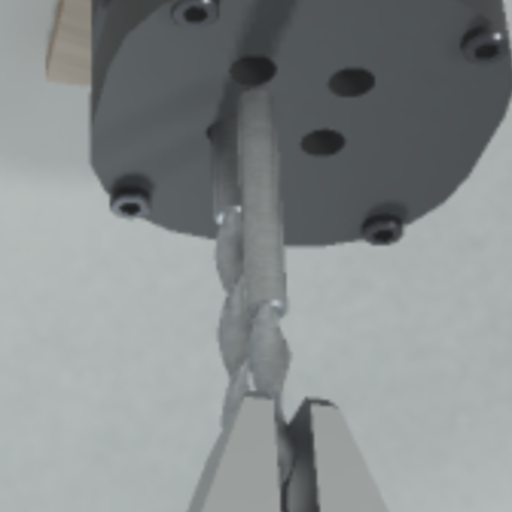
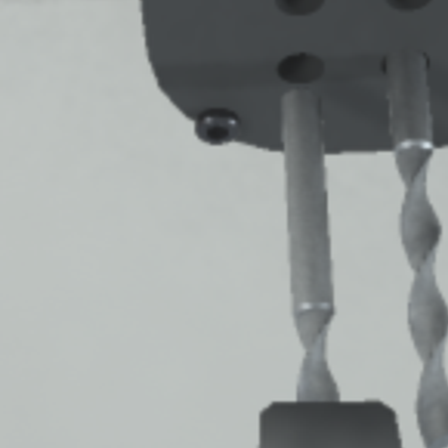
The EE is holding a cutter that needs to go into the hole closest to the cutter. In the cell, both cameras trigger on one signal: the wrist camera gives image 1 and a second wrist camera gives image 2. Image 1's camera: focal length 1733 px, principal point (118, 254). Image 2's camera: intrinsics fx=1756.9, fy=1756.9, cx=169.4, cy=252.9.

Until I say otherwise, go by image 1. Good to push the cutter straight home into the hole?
Yes. It's lined up and straight, so push it straight in.
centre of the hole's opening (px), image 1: (253, 70)
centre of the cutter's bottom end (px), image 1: (255, 98)
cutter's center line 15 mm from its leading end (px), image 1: (263, 243)
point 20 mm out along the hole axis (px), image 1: (263, 262)
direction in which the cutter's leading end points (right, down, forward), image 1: [0.00, -0.83, 0.55]
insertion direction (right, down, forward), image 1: [0.00, -0.83, 0.56]
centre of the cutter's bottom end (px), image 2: (300, 98)
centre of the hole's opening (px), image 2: (300, 68)
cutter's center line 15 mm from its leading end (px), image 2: (309, 245)
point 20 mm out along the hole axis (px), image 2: (311, 264)
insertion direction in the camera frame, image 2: [0.00, -0.83, 0.56]
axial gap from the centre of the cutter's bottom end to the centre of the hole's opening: 3.2 mm
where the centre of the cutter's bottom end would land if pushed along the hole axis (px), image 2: (299, 68)
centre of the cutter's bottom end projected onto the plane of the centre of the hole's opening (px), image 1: (253, 69)
